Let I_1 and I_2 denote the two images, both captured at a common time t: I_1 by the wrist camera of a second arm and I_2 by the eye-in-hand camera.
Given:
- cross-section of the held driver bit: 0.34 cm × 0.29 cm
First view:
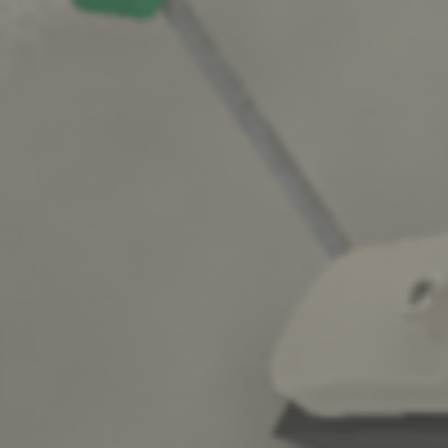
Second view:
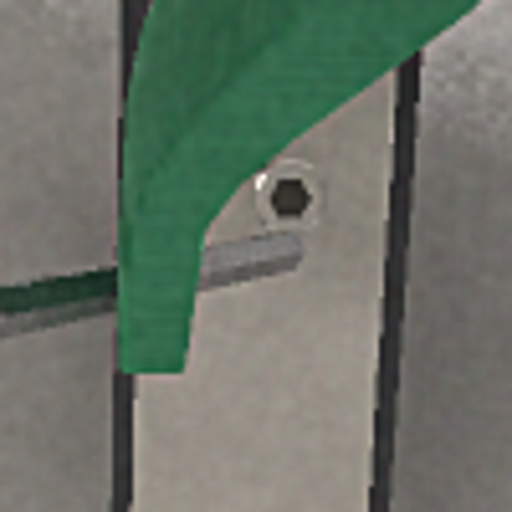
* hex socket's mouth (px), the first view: (418, 293)
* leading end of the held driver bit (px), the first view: (342, 252)
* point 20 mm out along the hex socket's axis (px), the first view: (289, 192)
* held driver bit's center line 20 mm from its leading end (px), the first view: (242, 106)
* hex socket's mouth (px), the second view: (290, 198)
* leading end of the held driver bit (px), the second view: (287, 250)
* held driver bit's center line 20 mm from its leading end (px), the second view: (191, 270)
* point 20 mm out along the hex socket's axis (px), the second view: (294, 192)
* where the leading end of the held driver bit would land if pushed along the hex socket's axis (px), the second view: (286, 250)
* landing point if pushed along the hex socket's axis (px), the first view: (398, 295)
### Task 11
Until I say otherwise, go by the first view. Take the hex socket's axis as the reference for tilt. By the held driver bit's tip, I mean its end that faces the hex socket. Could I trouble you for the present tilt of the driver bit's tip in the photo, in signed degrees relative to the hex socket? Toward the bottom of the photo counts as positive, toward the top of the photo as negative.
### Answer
+17.5°
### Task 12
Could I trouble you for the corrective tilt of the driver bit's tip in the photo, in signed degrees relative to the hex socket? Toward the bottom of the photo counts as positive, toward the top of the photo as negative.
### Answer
-17.5°
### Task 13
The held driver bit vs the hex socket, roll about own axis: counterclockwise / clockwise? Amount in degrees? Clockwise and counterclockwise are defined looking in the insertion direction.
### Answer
Hard to tell from this view: probably between 5.0° clockwise and 27.0° counterclockwise. A closer look or another angle would help.
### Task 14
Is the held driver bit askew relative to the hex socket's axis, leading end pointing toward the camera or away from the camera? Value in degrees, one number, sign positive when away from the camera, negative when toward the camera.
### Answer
-12.7
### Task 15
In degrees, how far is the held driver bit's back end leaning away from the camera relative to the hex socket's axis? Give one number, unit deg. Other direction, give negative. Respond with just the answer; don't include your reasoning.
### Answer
+12.7
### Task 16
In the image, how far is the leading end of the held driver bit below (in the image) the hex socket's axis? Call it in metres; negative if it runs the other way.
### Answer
+0.0016
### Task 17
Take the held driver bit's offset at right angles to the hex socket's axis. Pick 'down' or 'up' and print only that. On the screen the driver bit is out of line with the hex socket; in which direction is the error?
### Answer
down
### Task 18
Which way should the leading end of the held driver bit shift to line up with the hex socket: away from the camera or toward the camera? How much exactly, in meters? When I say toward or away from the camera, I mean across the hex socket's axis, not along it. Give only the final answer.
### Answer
0.0039 m toward
